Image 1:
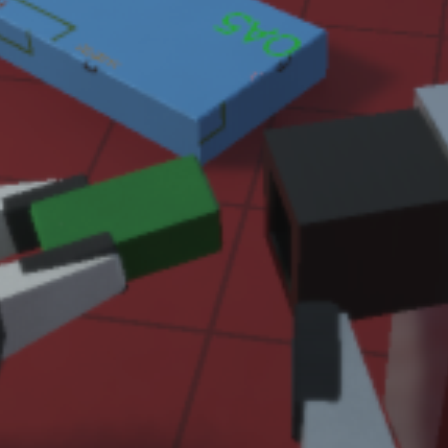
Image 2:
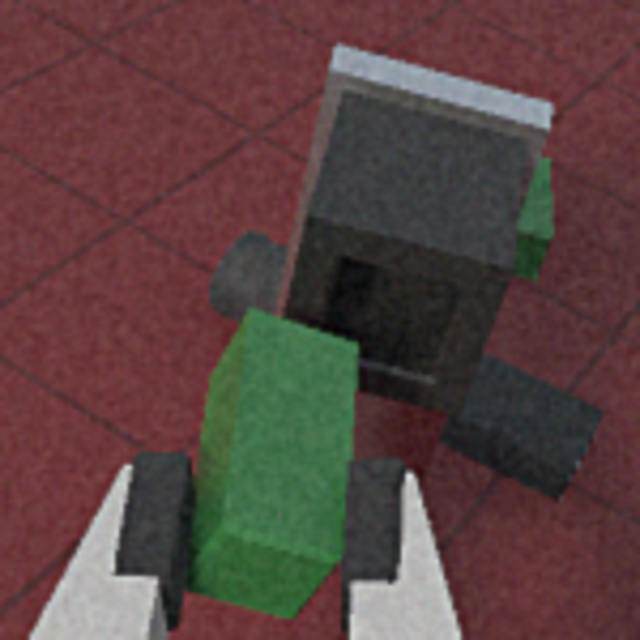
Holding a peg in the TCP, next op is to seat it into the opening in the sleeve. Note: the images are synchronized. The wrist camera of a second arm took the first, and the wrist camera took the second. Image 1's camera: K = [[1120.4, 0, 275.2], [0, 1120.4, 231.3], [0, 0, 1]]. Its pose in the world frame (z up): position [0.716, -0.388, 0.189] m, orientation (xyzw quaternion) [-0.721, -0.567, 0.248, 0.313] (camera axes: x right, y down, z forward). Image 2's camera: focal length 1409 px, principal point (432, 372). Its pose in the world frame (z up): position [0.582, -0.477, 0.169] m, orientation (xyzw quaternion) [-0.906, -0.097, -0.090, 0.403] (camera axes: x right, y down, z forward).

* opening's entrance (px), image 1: (280, 230)
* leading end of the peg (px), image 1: (211, 201)
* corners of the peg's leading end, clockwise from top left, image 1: (198, 158), (220, 208), (223, 244), (202, 196)
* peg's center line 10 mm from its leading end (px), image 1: (152, 220)
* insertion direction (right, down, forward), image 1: [0.97, -0.16, 0.17]
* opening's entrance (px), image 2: (387, 321)
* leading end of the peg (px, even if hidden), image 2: (283, 356)
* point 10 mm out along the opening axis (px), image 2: (375, 380)
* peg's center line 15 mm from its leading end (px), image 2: (271, 467)
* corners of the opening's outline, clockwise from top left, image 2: (340, 259), (461, 291), (431, 380), (316, 350)
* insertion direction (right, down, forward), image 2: [0.10, -0.66, 0.75]
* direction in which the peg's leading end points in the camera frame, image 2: [0.01, -0.74, 0.67]
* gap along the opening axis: 9 mm
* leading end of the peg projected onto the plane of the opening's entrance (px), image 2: (298, 302)
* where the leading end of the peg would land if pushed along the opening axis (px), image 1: (265, 193)
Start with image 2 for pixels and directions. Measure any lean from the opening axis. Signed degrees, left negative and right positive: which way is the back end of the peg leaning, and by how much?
+6.8°
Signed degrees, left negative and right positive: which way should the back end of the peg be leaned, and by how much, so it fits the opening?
-6.8°
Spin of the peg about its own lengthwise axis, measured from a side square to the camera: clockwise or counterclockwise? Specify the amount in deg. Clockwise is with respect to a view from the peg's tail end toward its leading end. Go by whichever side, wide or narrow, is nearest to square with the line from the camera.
18.0° clockwise
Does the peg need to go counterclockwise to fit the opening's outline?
Yes
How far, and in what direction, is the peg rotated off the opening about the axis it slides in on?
12.9 degrees clockwise
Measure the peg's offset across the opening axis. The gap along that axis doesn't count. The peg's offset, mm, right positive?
-10 mm
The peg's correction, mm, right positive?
10 mm
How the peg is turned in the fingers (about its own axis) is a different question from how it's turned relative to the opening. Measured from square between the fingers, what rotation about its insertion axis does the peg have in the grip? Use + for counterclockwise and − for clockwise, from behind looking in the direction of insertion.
-24.6°
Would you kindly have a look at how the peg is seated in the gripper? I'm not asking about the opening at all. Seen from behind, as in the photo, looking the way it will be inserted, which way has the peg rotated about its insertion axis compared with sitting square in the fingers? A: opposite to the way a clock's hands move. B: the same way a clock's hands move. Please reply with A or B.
B
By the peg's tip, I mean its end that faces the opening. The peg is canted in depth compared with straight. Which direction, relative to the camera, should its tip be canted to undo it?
Away from the camera
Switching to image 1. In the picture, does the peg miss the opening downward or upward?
It misses upward in the picture.
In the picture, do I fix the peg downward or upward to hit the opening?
Fix it downward in the picture.
